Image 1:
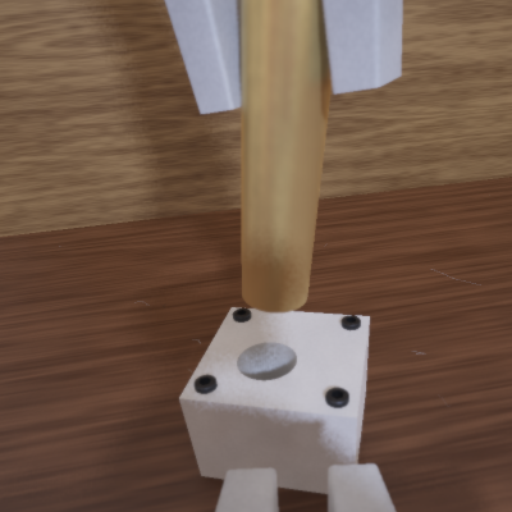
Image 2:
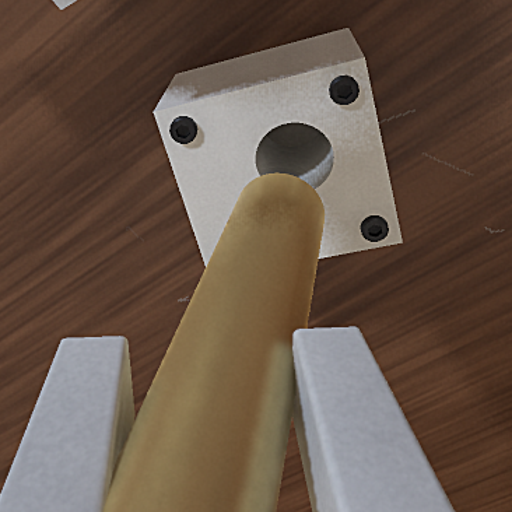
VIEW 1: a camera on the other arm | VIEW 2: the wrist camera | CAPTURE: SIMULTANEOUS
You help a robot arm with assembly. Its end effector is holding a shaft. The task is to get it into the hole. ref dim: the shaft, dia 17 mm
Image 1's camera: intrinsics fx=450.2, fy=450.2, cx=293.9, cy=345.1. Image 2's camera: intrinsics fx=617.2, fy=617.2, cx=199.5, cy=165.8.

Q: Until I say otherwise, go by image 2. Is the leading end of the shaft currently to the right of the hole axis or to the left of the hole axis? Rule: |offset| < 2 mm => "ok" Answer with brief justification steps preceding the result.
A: Tip at (279, 213), hole at (294, 159)
Gap along the axis ≈ 21.4 mm
Pushed straight in, it lands at (279, 169)
Its miss has a component of 14.9 px to the left
Scale that way ≈ 4.53 px/mm
Offset = 14.9 / 4.53 = 3.3 mm
Answer: left
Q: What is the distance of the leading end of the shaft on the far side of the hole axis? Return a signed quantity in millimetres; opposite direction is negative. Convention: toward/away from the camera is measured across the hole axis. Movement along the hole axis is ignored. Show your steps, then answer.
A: Image 2: tip at (279, 213), hole at (294, 159)
Image 1: tip at (274, 293), hole at (267, 360)
Let g be the gap along the axis, d the offset away from image 2's camera, and s the offset to the right in image 2
s ≈ -3.3 mm
In image 2 it looks 10.2 mm out along the axis: 0.38 g + 0.92 d + 0.03 s = 10.2
In image 1 it looks 16.9 mm out along the axis: 0.78 g + 0.54 d + 0.32 s = 16.9
Solving: g = 21.4 mm, d = 2.4 mm
Answer: +2.4
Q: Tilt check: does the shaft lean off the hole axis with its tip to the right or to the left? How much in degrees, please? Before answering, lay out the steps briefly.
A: Tip at (279, 213)
50 mm back along its center line: (221, 401)
If it were straight, that would be at (280, 408)
The difference has a component of 59.6 px to the left
At about 8.37 px/mm, that's 59.6 / 8.37 = 7.1 mm
Its tail end leans asin(7.1 / 50) = 8° that way, so its tip points to the right
Answer: right, 8°
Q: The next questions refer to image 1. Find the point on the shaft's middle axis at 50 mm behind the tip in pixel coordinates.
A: (287, 69)
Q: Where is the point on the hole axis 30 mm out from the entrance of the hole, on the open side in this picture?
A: (255, 265)
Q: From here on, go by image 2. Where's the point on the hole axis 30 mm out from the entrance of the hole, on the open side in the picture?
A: (298, 223)
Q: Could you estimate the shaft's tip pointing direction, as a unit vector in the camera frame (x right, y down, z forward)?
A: [0.26, -0.39, 0.89]
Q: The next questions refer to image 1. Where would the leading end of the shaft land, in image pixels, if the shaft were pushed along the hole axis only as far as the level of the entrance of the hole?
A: (280, 358)
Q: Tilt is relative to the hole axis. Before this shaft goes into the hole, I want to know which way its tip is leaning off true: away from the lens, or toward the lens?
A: Away from the lens
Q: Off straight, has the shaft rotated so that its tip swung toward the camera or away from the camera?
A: Away from the camera
